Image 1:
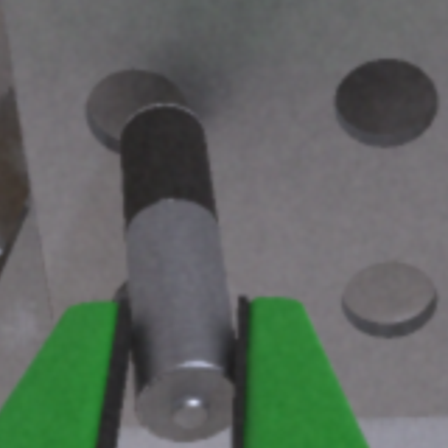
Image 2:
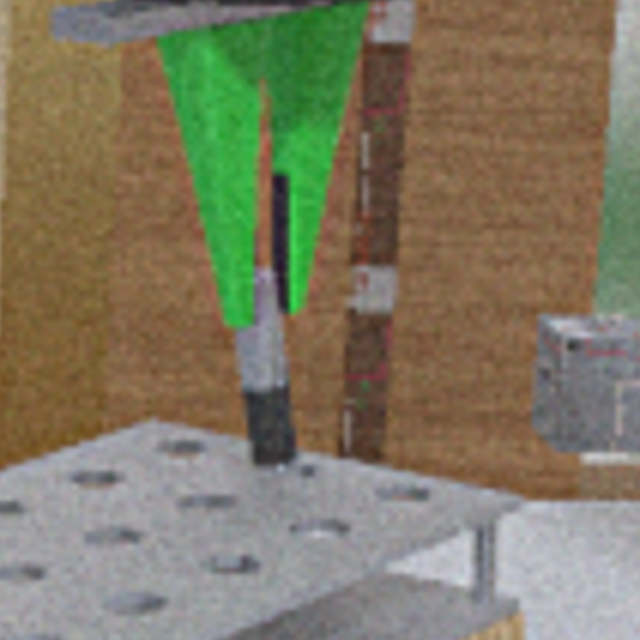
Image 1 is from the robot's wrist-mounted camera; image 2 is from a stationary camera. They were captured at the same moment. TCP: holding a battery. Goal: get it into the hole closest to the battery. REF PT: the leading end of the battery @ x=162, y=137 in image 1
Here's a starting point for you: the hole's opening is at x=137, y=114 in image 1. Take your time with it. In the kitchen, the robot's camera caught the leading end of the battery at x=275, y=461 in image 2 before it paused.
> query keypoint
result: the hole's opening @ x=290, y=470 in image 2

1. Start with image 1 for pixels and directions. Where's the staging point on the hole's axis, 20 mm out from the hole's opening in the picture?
x=120, y=210

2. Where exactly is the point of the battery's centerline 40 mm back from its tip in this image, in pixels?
x=187, y=375

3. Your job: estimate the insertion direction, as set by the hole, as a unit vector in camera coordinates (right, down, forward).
[0.00, -0.46, 0.89]

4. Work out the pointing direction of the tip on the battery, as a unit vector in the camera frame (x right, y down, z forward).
[-0.14, -0.49, 0.86]

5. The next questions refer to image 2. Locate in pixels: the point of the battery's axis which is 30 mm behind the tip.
x=258, y=335

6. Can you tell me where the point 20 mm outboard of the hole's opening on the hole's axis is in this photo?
x=290, y=384

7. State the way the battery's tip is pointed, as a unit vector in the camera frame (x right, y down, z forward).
[0.12, 0.94, 0.33]

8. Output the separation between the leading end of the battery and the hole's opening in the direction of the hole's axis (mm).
2.5 mm

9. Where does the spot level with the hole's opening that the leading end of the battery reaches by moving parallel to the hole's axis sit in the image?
x=275, y=472

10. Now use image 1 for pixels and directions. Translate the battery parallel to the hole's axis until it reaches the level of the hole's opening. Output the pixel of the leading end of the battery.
x=163, y=126

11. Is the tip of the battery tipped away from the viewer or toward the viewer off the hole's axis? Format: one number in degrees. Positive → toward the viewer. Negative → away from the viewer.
1

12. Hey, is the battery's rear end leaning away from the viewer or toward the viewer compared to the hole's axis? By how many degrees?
Away, 1°

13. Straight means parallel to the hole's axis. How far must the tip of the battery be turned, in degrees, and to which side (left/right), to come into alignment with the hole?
8 degrees, right

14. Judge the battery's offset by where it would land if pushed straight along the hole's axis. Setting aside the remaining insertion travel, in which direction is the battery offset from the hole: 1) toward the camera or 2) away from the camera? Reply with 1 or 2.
2

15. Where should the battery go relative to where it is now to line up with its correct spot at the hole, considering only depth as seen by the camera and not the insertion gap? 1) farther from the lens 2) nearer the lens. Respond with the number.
2

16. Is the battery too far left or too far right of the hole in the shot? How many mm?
Right, 3.5 mm

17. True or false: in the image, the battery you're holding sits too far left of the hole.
False

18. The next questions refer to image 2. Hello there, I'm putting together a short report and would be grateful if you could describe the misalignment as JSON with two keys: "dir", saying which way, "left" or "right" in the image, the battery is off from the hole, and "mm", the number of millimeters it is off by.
{"dir": "left", "mm": 3.4}

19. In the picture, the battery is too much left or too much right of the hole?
Too much left
